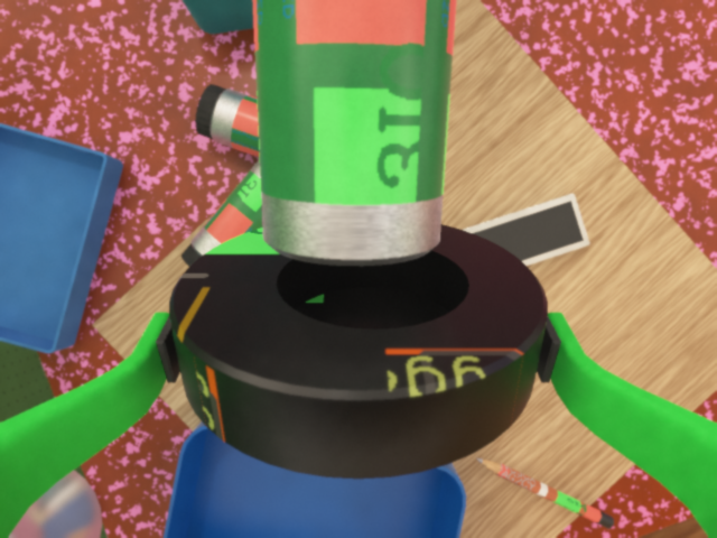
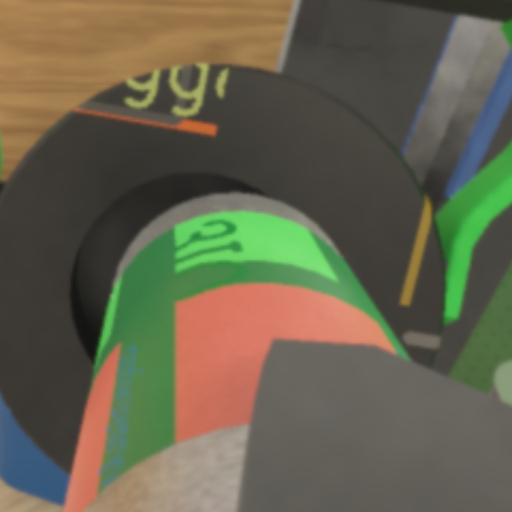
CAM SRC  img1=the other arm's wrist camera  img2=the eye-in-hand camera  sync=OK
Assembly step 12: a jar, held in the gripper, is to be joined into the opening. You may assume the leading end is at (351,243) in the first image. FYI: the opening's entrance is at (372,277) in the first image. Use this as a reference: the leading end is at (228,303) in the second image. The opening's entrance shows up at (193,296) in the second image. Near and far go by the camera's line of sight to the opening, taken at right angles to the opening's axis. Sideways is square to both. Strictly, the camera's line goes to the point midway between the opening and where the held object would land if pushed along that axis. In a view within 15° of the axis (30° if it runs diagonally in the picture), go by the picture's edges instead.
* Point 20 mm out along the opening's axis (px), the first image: (373,205)
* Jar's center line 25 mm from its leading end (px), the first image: (353,140)
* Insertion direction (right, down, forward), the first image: [0.00, 0.90, 0.44]
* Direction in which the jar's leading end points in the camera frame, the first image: [-0.02, 0.95, 0.30]
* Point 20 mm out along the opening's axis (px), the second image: (201,326)
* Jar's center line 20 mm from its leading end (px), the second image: (237,354)
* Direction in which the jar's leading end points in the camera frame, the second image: [0.06, -0.32, 0.95]
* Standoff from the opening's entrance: 10.9 mm
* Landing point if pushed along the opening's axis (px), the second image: (221,288)
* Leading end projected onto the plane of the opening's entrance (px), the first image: (351,281)
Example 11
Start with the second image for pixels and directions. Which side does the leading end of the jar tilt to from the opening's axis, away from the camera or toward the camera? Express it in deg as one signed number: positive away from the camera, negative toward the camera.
-7.1
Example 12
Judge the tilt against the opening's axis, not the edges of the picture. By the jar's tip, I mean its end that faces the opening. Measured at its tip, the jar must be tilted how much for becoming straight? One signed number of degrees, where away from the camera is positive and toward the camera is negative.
+7.1°
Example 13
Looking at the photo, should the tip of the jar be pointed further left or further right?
It should be pointed further left.
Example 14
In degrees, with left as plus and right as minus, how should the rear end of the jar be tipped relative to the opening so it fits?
-5.3°
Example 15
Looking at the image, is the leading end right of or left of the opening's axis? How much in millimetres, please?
6.0 mm right
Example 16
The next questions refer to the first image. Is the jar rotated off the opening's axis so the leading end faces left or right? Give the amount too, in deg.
0.9° left
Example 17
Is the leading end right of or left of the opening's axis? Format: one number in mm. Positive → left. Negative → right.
5.4
